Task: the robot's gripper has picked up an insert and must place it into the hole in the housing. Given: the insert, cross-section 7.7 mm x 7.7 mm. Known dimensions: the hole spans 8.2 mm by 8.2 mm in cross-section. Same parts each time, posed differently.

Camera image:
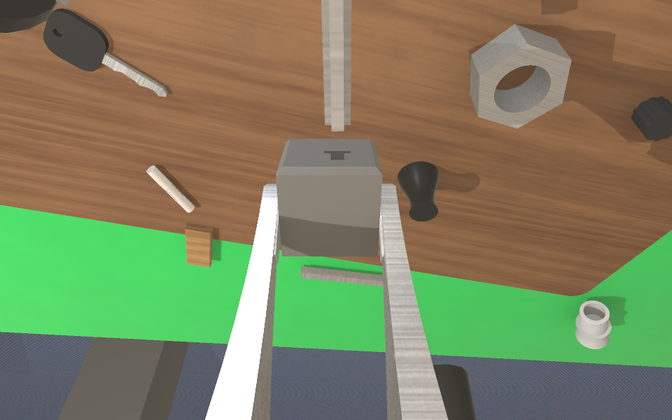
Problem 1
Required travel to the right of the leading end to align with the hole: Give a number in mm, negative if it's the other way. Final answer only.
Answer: 0.0
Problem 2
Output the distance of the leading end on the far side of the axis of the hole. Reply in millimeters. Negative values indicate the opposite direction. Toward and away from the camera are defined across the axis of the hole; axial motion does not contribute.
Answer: -2.7

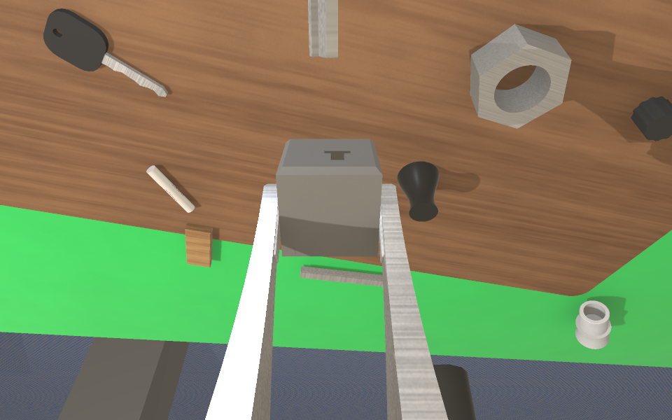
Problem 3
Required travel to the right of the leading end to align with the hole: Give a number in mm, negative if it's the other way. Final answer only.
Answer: 3.2
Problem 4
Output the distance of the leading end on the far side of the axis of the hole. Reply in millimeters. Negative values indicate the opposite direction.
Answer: 6.0

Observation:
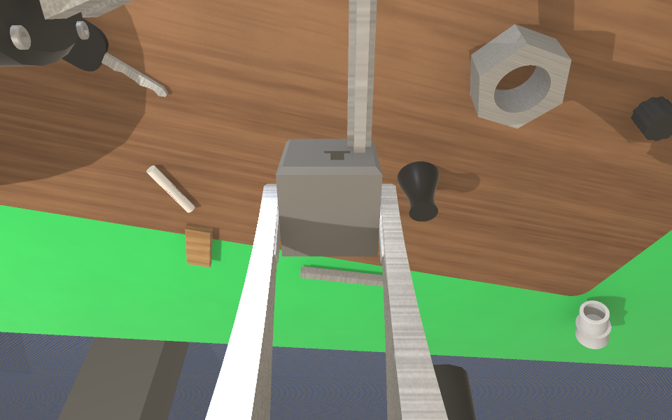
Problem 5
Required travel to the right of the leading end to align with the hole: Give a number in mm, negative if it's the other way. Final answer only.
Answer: -6.8
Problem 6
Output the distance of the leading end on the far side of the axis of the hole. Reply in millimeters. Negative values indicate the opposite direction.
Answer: 3.8

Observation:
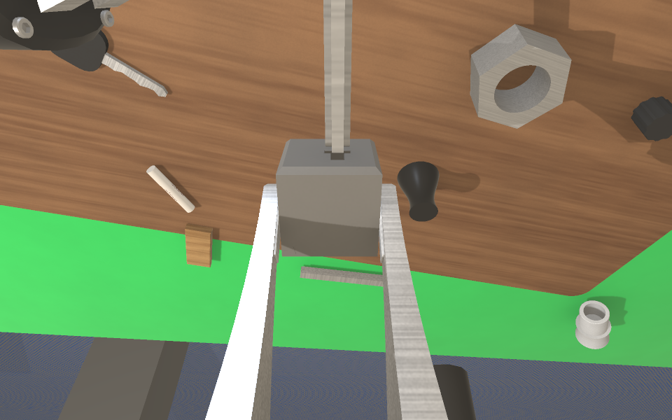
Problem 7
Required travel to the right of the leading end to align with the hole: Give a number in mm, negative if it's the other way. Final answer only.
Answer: 0.0
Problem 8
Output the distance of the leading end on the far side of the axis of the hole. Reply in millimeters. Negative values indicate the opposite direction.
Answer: -0.1

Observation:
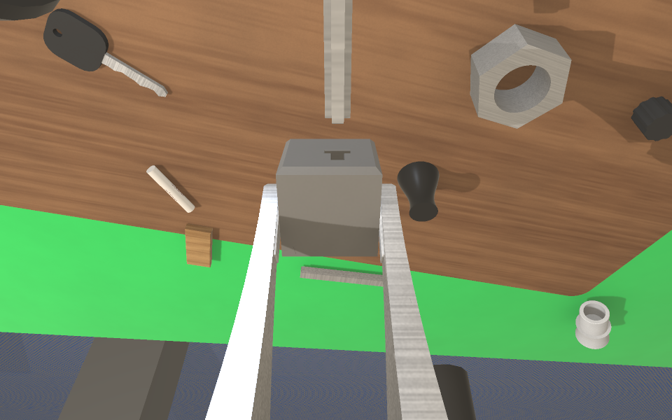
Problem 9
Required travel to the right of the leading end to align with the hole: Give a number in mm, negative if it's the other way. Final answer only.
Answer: 0.0
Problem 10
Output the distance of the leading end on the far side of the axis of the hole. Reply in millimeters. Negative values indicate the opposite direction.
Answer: 0.0

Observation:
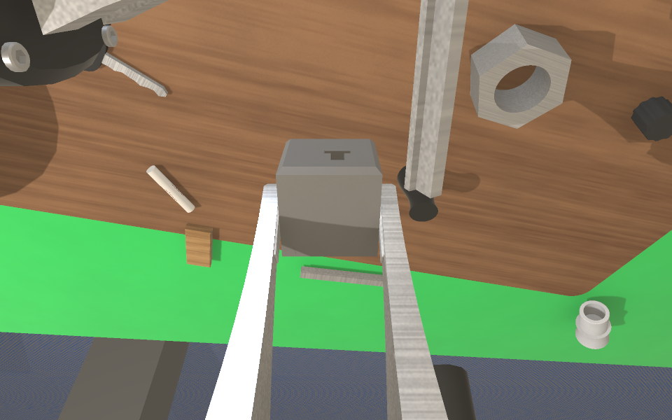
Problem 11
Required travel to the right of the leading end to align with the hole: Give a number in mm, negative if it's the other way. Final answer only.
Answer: -25.0
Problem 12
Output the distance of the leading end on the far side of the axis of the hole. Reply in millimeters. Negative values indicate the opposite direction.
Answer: -23.9

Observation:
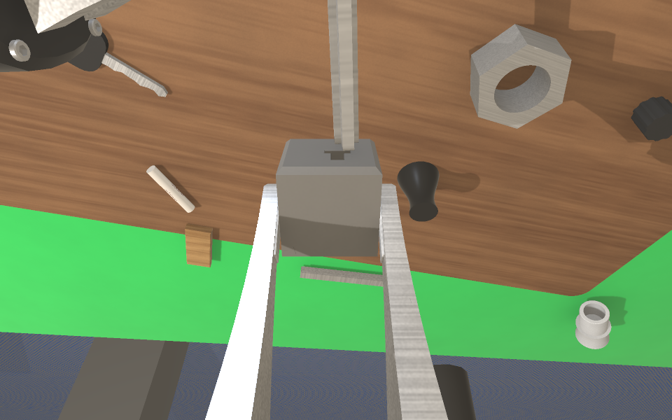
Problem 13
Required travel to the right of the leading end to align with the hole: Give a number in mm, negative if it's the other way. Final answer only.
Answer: -3.0
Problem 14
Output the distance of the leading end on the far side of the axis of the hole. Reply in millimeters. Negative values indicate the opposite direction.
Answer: 2.7

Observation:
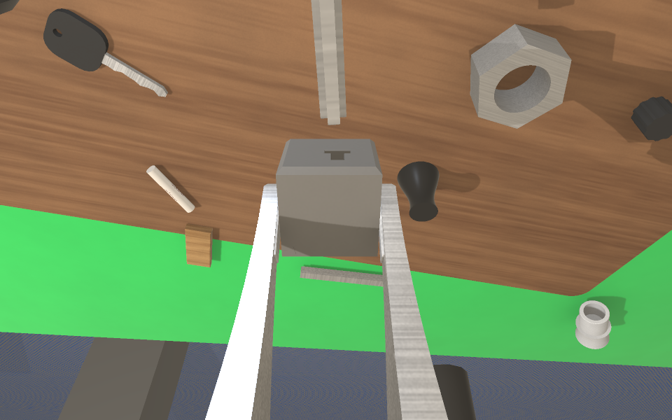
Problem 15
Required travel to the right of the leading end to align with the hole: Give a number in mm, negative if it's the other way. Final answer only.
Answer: 1.2
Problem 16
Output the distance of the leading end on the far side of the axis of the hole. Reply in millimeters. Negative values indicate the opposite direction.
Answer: -2.5
